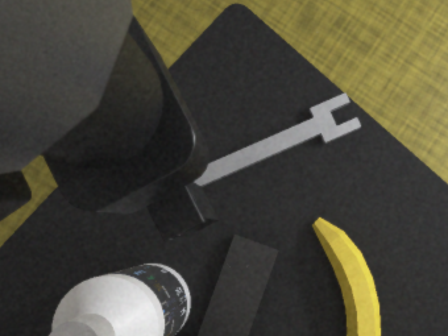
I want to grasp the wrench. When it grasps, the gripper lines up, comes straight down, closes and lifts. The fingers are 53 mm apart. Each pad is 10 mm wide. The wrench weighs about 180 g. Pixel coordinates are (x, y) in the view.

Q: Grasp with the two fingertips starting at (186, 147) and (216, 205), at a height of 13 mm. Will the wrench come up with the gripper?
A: No.
